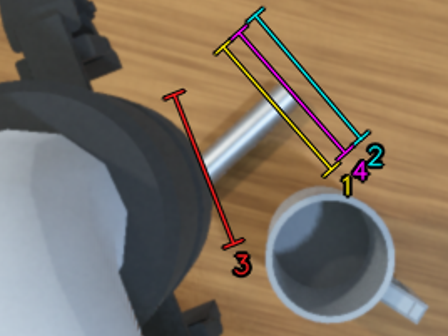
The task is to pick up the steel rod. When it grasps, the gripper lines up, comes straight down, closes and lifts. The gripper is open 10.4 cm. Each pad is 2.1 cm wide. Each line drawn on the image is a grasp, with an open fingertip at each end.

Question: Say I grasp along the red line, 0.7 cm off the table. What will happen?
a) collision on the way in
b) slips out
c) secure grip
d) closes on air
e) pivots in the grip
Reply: c
